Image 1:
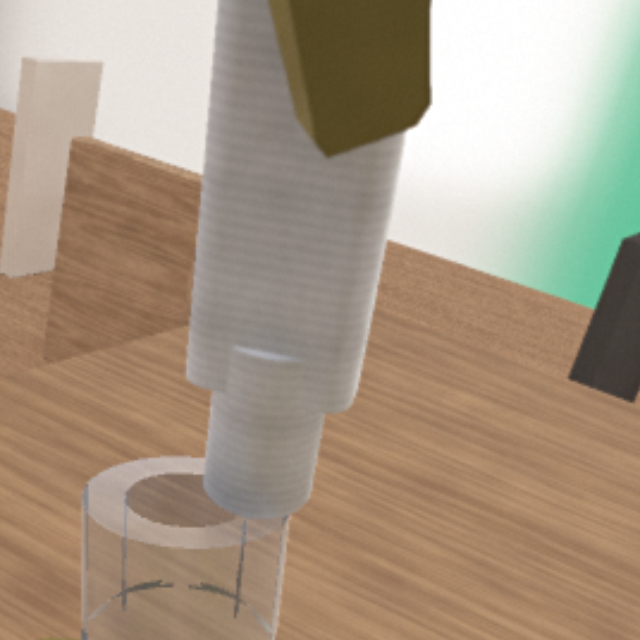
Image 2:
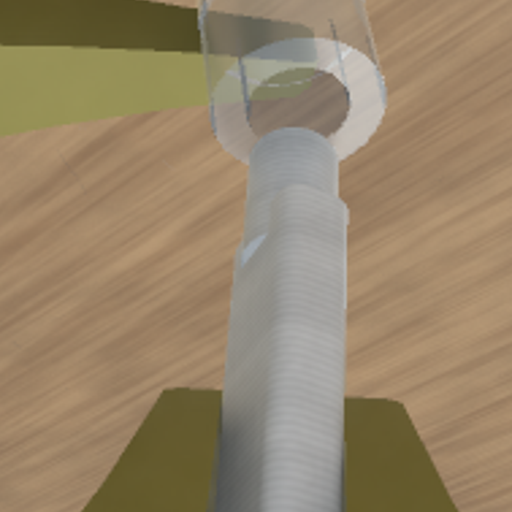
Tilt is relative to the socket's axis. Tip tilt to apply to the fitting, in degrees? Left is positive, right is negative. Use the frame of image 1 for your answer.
-2°

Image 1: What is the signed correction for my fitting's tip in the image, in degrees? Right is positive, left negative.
2°

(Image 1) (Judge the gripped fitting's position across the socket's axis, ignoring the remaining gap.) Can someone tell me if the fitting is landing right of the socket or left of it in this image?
It's landing right of it.

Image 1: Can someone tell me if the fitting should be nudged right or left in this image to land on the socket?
It should be nudged left.

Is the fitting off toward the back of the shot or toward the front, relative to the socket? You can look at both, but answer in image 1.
Toward the back

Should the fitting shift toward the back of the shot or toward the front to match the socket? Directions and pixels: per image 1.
Toward the front

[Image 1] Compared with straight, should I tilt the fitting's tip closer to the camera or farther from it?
Closer to the camera.

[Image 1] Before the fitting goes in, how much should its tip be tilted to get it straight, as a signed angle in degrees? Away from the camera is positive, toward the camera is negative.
-9°

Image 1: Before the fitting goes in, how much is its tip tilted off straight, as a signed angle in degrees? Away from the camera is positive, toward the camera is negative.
+9°
